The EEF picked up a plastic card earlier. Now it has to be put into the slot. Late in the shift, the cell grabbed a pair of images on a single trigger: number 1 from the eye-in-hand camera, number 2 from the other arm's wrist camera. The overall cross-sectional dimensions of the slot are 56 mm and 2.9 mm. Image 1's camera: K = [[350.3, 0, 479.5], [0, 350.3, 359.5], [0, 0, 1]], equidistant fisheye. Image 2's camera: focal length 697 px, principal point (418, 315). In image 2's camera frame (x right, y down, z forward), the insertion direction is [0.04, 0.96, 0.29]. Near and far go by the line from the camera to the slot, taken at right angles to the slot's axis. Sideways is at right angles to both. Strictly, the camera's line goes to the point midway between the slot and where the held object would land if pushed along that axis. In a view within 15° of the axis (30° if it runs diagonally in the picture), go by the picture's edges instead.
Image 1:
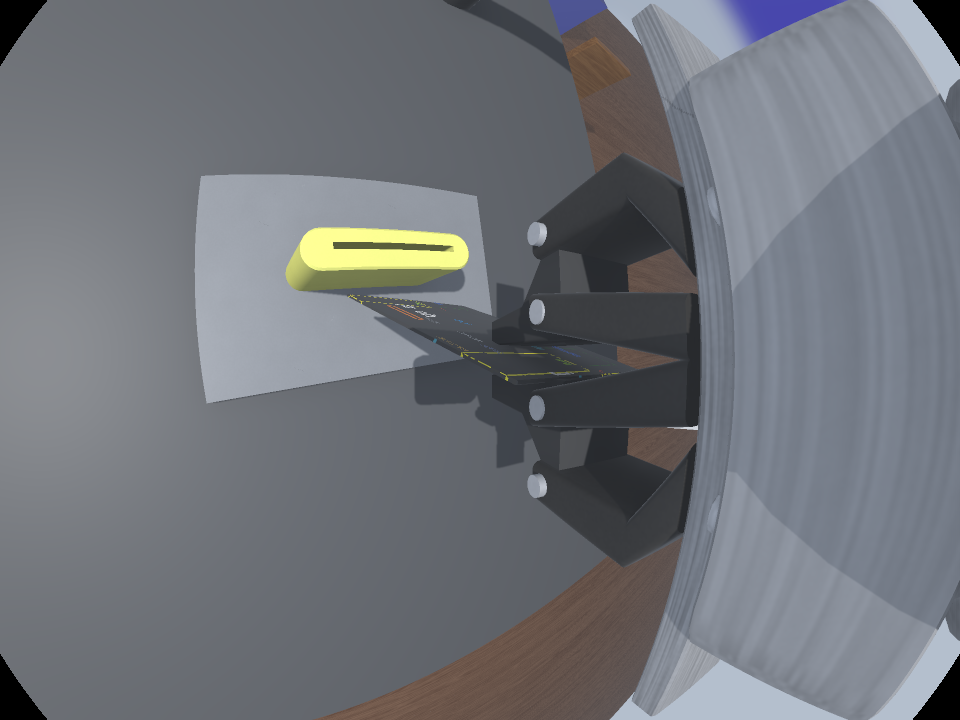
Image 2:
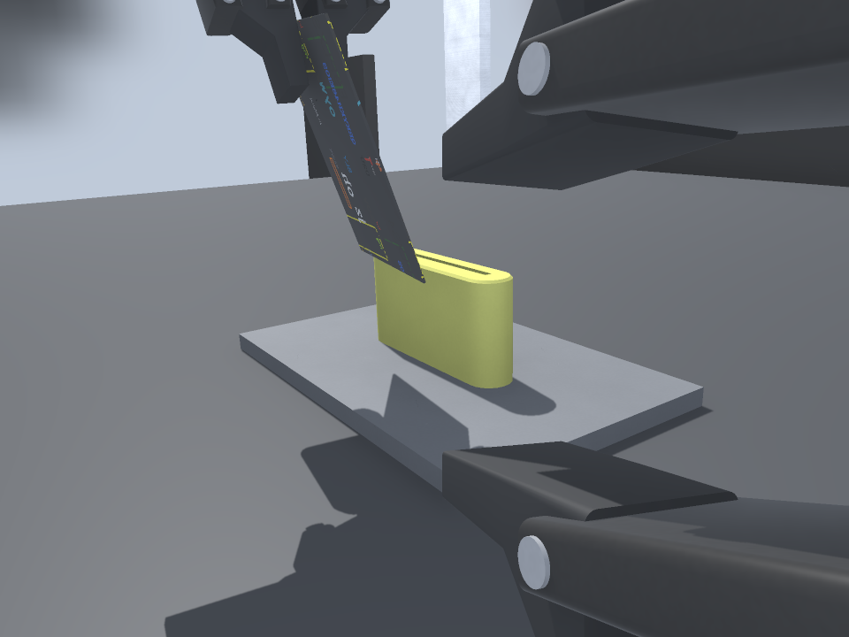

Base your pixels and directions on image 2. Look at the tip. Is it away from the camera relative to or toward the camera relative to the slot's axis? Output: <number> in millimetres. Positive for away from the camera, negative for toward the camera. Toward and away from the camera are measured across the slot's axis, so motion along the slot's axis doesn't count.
-14
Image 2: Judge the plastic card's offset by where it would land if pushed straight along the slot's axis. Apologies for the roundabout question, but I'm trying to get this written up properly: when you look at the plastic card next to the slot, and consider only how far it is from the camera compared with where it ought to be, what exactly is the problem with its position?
It's too close to the camera
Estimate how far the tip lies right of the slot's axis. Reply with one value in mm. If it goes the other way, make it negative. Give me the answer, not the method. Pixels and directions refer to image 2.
-19
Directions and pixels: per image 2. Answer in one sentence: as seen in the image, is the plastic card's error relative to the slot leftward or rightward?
Its error is leftward.
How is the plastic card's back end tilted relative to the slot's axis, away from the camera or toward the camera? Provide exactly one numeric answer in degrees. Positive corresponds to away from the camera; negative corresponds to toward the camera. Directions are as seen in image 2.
-11
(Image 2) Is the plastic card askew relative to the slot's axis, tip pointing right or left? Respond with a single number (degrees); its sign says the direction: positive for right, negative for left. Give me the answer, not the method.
17
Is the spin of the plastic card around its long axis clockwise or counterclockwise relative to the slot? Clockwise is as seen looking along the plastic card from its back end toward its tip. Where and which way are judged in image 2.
clockwise
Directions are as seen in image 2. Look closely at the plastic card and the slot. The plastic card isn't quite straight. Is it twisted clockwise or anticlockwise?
clockwise
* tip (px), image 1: (410, 301)
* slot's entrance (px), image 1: (398, 246)
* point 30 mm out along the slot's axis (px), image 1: (437, 221)
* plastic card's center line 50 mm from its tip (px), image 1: (492, 333)
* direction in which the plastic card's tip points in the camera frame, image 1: [-0.63, -0.32, 0.71]
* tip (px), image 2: (390, 265)
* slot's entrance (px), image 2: (441, 261)
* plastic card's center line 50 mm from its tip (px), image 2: (339, 132)
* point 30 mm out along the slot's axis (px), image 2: (439, 182)
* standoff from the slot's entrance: 3 mm
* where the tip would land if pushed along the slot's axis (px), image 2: (391, 272)
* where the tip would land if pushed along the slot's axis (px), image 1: (407, 302)
